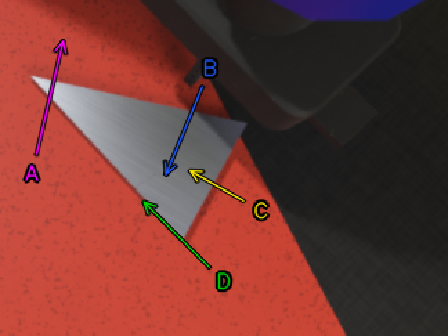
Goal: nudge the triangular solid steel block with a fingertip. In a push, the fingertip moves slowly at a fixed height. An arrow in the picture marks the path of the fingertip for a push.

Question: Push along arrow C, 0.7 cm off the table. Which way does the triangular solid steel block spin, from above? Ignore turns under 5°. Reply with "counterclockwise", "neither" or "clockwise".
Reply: neither
